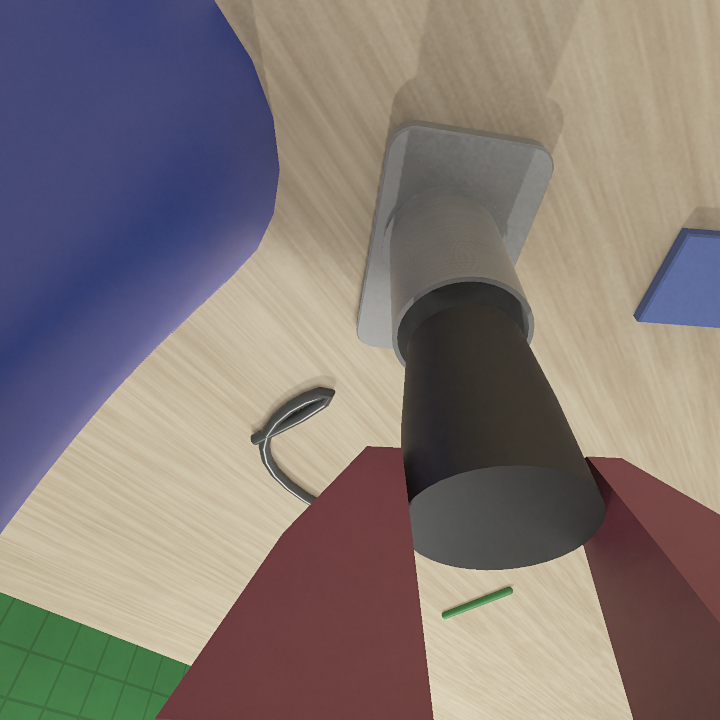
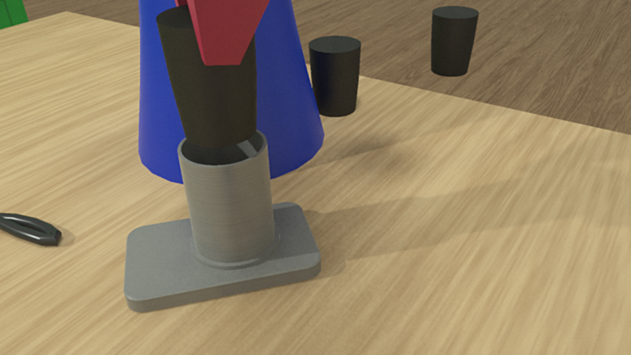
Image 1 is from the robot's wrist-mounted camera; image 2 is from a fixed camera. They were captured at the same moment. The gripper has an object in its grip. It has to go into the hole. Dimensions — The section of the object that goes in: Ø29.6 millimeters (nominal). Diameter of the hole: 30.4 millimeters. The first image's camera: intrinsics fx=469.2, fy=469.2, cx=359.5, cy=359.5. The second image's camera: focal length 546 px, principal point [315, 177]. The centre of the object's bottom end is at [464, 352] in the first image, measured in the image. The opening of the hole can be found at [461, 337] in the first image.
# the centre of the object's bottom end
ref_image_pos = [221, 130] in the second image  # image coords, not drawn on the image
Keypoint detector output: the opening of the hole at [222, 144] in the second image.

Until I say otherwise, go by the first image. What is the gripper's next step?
It's lined up and straight, so push it straight in.
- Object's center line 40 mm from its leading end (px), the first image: [497, 513]
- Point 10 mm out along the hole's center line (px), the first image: [467, 365]
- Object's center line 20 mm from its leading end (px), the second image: [214, 78]
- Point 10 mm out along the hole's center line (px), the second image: [219, 120]
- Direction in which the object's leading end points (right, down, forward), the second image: [0.03, 0.85, 0.53]
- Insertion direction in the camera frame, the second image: [0.03, 0.85, 0.53]
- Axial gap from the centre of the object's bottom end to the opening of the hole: 6 mm
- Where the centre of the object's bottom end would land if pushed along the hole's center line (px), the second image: [222, 144]
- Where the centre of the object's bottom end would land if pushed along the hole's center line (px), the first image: [461, 336]
